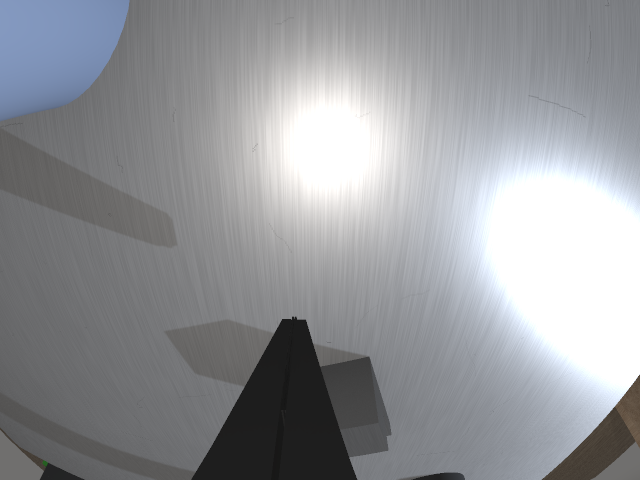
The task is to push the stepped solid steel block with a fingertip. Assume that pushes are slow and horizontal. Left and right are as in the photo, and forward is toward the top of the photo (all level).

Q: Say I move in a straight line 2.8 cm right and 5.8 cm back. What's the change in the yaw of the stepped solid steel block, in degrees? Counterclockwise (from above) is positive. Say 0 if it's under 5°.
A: -13
